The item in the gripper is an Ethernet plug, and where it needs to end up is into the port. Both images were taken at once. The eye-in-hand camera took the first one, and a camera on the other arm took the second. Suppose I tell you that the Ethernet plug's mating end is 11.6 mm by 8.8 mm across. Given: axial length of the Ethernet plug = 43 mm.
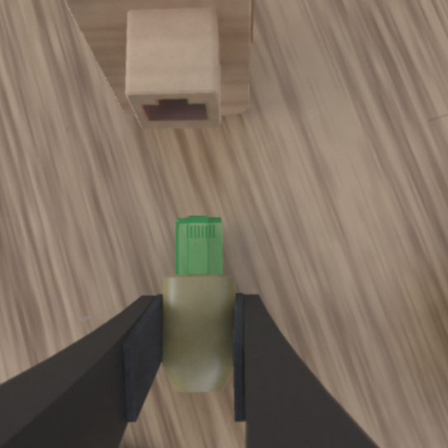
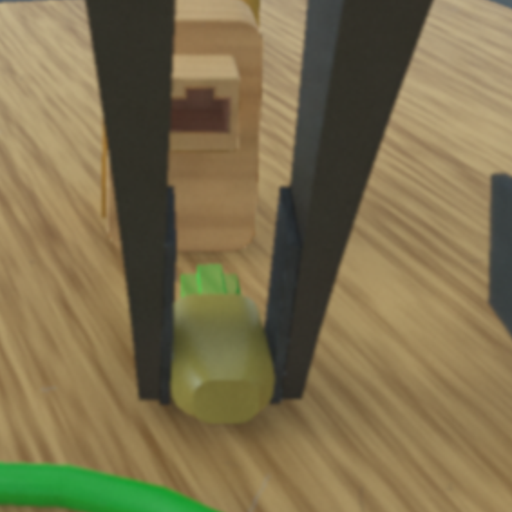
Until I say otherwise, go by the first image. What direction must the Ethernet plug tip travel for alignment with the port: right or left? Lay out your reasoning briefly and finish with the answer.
Tip at (199,220), port at (176,112)
Gap along the axis ≈ 14.6 mm
Pushed straight in, it lands at (199,166)
Its miss has a component of 23.2 px right
Scale that way ≈ 4.3 px/mm
Offset = 23.2 / 4.3 = 5.4 mm
So: left
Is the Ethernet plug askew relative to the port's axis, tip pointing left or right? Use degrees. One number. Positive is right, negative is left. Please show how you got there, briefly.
Tip at (199,220)
30 mm back along its center line: (199,337)
If it were straight, that would be at (199,337)
The difference has a component of 0.0 px right
At about 4.01 px/mm, that's 0.0 / 4.01 = 0.0 mm
Its tail end leans asin(0.0 / 30) = 0° that way
So: 0
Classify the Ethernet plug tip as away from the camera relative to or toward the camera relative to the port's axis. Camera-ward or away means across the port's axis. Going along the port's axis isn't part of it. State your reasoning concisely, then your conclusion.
The first image: tip at (199,220), port at (176,112)
The second image: tip at (208,288), port at (199,115)
Let g be the gap along the axis, d the offset away from the first image's camera, and s the offset to the right in the first image
s ≈ 5.4 mm
In the first image it looks 26.9 mm out along the axis: 0.91 g + 0.42 d - 0.01 s = 26.9
In the second image it looks 35.6 mm out along the axis: 0.33 g + 0.9 d + 0.29 s = 35.6
Solving: g = 14.6 mm, d = 32.4 mm
So: away
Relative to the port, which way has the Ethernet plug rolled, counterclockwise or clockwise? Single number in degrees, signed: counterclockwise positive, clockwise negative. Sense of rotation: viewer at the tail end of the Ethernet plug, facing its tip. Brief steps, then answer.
Across its tip, its midline runs from (177,220) to (221,220)
Matched to the port, that would run from (177,220) to (221,220)
So it's rolled about 0°
So: 0
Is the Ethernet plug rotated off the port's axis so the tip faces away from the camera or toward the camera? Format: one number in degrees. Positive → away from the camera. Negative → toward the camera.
0
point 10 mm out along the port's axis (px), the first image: (175,159)
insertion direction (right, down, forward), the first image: [-0.01, -0.98, 0.17]
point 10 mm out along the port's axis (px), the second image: (202,131)
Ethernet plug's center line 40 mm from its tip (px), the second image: (224,393)
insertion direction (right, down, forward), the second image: [-0.05, -0.29, 0.96]
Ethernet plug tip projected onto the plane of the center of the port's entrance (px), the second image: (204,257)
